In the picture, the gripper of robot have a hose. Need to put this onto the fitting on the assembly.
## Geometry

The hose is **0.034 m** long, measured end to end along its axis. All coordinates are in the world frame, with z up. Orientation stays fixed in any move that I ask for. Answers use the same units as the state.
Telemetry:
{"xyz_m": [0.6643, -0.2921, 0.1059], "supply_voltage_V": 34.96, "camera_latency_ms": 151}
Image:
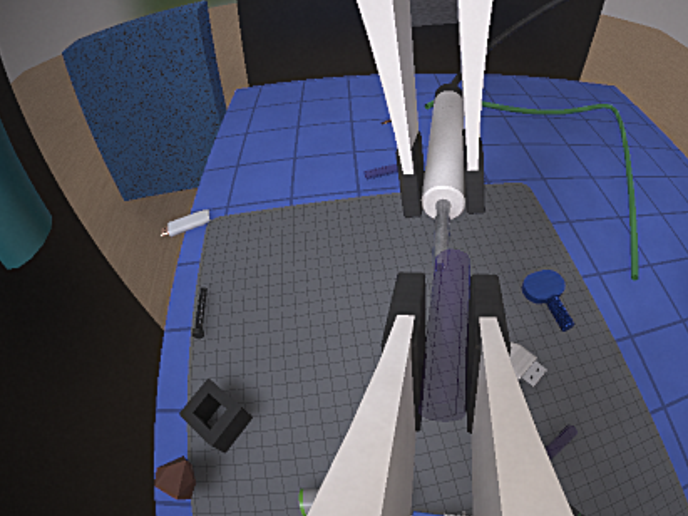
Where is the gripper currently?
[0.6643, -0.2921, 0.1059]
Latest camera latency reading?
151 ms
